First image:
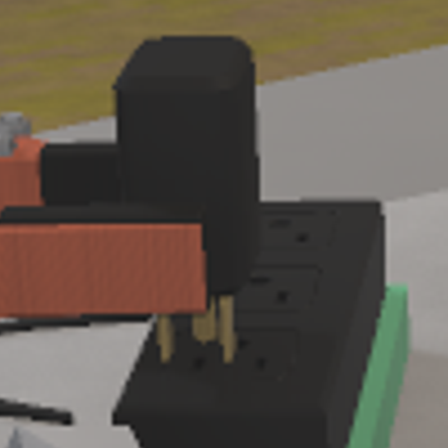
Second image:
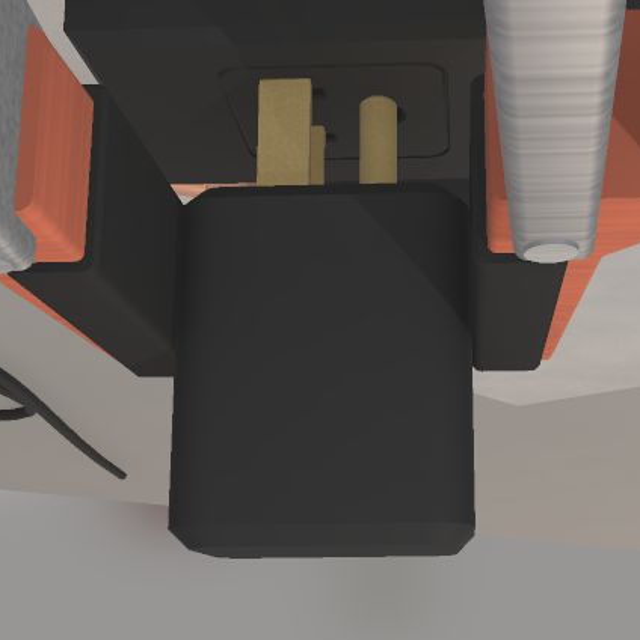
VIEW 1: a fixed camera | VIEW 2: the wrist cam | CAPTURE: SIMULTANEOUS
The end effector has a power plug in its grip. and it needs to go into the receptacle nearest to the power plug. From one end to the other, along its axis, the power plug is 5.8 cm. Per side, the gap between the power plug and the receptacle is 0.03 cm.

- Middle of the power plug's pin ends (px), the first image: [201, 348]
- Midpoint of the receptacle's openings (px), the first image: [231, 353]
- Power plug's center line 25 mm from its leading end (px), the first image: [194, 226]
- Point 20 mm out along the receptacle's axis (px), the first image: [225, 256]
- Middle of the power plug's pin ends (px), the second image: [333, 103]
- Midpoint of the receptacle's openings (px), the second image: [341, 116]
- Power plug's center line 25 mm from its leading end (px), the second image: [331, 287]
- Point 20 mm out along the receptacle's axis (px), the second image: [339, 255]
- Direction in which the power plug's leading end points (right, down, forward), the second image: [-0.01, -0.98, 0.20]
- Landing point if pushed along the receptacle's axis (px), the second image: [333, 94]
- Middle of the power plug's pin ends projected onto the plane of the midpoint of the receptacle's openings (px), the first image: [202, 354]
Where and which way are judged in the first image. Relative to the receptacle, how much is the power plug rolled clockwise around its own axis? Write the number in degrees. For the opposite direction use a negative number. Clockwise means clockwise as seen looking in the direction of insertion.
0
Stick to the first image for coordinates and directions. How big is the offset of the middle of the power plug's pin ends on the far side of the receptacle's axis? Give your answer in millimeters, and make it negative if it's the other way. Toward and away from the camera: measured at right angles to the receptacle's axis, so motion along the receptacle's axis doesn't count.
0.6
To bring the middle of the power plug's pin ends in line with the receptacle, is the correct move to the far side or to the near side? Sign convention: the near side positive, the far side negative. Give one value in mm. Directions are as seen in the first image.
0.6
